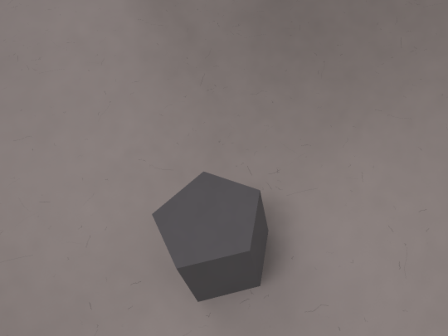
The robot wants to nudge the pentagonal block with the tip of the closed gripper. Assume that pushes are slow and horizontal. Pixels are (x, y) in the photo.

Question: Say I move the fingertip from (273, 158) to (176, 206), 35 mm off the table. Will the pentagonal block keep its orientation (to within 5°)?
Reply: No.
